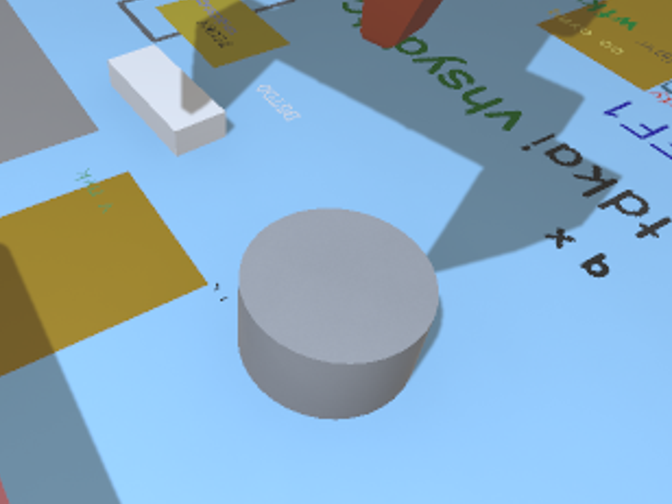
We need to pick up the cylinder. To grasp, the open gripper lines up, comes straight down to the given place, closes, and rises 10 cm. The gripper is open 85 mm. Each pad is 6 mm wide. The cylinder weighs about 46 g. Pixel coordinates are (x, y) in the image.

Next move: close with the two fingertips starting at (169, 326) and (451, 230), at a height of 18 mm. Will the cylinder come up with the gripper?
Yes
